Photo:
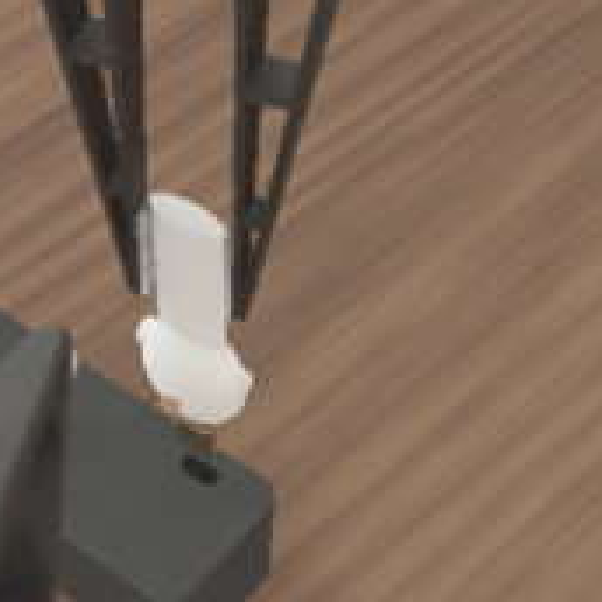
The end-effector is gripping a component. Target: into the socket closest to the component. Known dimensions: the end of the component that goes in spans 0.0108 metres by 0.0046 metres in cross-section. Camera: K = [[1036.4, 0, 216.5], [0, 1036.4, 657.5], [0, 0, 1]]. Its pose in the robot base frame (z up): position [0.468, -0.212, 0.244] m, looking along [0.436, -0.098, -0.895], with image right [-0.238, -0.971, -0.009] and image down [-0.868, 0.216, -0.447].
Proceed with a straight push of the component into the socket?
Yes. It's lined up and straight, so slide it straight in.
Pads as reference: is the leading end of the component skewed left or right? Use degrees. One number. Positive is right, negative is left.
1
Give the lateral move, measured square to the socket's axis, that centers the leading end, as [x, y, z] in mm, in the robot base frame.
[0.0, -0.1, 0.0]
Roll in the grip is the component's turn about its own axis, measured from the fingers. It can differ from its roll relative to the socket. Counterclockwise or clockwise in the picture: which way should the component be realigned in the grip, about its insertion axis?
counterclockwise
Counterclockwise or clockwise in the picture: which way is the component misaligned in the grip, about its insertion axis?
clockwise
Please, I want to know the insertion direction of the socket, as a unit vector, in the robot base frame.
[0.00, 0.00, -1.00]
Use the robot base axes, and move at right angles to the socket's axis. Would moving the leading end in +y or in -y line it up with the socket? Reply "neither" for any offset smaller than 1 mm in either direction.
neither
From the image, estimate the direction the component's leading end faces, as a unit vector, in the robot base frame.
[0.00, 0.00, -1.00]
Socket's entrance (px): (198, 469)
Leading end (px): (197, 442)
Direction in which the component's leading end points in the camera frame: [0.01, 0.45, 0.89]
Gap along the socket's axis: 10.8 mm
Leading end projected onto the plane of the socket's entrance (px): (198, 469)
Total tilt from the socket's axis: 0 deg
